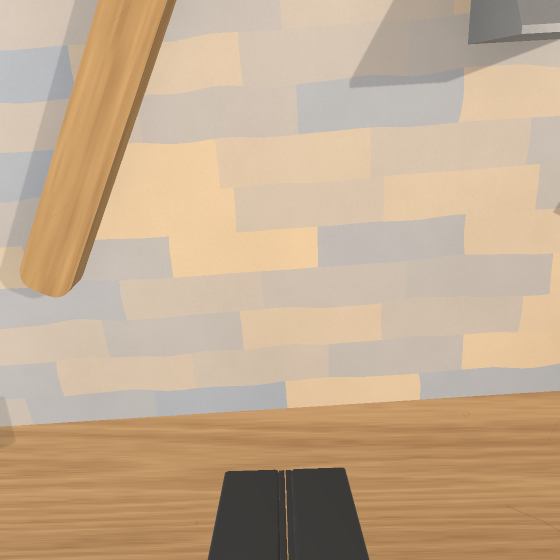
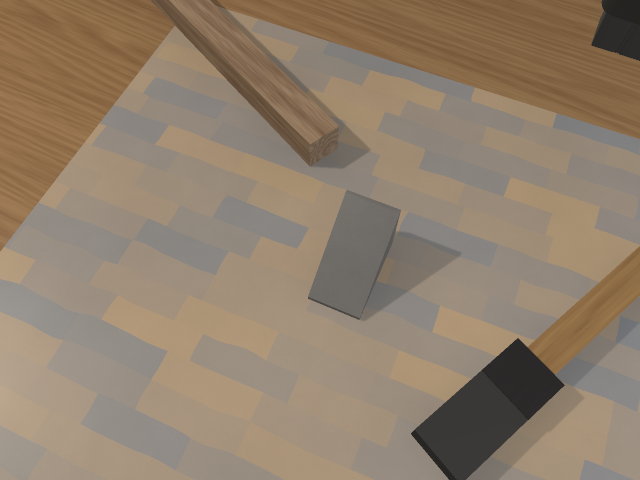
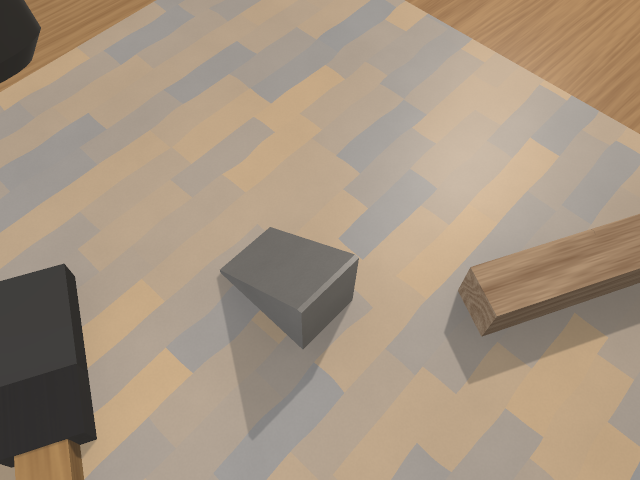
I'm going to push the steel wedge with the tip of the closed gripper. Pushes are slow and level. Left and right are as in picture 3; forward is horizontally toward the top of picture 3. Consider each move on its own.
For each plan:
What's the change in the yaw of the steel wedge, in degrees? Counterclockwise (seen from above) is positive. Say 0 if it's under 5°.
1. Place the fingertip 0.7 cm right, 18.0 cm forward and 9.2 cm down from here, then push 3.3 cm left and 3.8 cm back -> 30
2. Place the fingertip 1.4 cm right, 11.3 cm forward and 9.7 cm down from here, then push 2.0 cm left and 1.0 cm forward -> 0
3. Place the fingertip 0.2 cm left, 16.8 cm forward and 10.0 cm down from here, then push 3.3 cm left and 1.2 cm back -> 32
